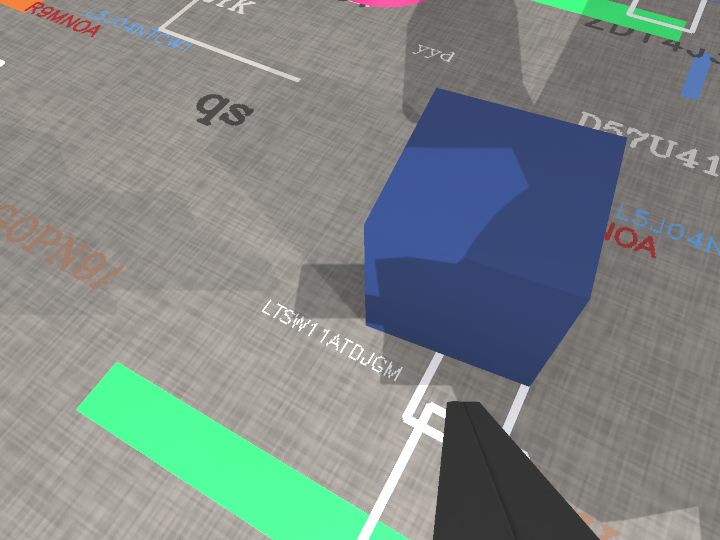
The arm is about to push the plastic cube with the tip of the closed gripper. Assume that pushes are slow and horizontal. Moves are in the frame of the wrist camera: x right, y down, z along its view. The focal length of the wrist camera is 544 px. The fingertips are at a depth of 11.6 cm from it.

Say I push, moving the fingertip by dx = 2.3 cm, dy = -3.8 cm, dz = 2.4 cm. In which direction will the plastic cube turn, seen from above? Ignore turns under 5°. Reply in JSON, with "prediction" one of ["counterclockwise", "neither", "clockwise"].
{"prediction": "counterclockwise"}

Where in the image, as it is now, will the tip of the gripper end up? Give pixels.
[532, 243]
